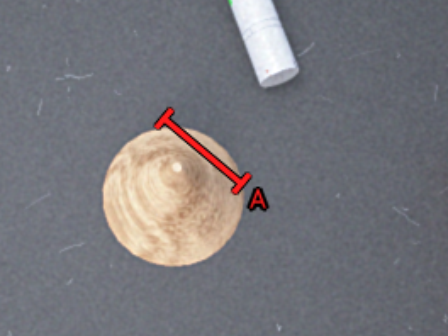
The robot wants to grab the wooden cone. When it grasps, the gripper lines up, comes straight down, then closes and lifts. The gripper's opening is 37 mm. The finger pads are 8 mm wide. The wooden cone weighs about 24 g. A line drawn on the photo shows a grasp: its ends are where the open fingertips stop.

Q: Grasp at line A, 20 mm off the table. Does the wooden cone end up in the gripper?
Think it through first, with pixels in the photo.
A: Open fingertips: [164, 118] and [241, 183]
Way in: clear.
The fingers overlap it by 7 mm from their tips.
They meet a corner or a slope.
That's too steep for friction to hold.
Answer: No
